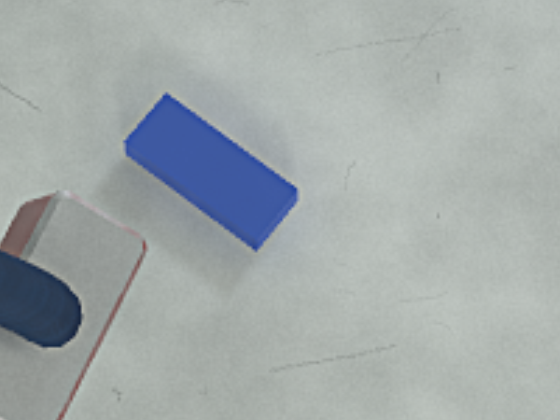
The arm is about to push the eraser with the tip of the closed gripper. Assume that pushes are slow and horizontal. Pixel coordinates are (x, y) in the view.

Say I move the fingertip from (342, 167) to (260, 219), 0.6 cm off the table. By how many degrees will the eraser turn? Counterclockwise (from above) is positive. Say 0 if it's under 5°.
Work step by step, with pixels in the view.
In the view, it goes mostly left.
The center of mass is at (211, 171).
The push's line passes below the center of mass.
Pushing left, below the center of mass, turns it clockwise.
Answer: -26
